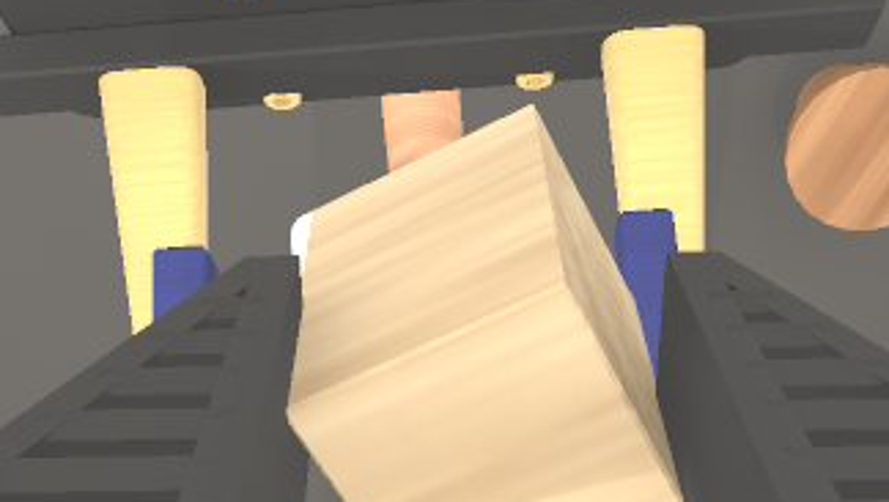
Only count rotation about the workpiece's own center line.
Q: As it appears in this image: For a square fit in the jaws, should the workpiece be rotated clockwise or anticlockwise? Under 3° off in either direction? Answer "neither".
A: Clockwise
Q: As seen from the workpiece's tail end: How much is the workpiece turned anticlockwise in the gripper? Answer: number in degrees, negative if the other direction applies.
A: 27.1
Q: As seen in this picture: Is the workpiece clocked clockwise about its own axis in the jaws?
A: No
